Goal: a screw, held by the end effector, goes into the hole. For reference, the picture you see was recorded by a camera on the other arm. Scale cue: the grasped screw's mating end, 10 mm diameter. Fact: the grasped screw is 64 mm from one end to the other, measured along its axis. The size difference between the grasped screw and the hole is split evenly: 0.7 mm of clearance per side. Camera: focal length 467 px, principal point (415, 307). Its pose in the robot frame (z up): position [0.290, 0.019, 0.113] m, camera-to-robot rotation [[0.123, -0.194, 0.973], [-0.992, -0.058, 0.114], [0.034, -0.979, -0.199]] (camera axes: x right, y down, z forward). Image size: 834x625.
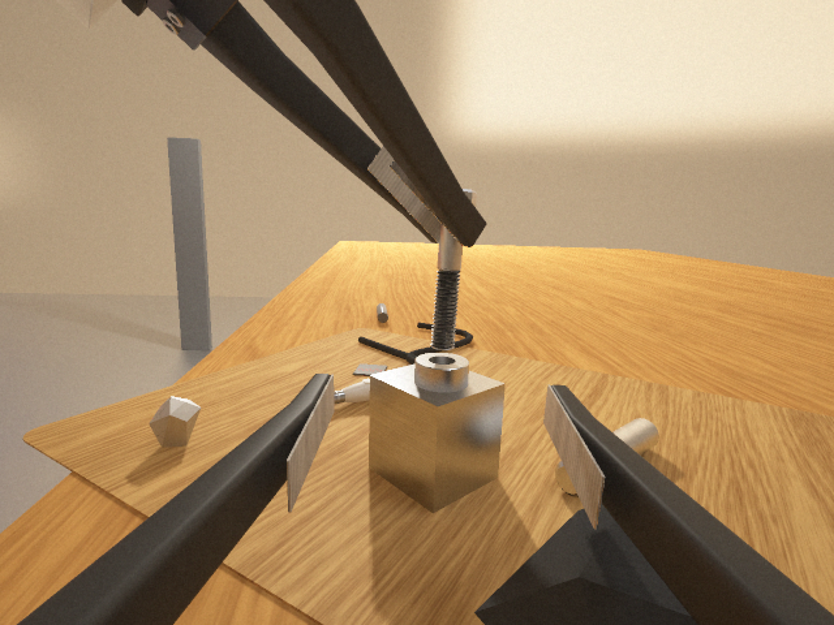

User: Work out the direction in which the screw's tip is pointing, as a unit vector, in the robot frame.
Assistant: [-0.01, 0.03, -1.00]
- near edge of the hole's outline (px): (441, 364)
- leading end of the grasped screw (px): (442, 347)
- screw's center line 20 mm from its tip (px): (446, 300)
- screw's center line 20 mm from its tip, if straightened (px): (444, 300)

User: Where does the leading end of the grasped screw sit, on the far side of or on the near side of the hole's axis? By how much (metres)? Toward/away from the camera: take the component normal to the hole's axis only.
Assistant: 0.0018 m to the far side
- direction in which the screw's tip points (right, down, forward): [-0.07, 0.98, 0.20]

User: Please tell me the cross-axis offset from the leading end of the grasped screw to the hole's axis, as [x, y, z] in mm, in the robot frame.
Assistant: [-1.8, -0.2, 0.0]
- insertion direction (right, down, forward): [-0.03, 0.98, 0.20]

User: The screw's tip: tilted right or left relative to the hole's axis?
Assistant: left

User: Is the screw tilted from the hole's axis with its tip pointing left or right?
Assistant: left
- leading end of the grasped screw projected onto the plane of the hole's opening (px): (441, 358)
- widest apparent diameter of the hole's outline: 27 px
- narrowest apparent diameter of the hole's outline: 8 px
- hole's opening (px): (442, 360)

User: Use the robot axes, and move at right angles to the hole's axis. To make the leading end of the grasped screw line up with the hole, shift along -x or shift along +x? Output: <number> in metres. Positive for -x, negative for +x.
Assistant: 0.0018
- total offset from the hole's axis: 0.0018 m
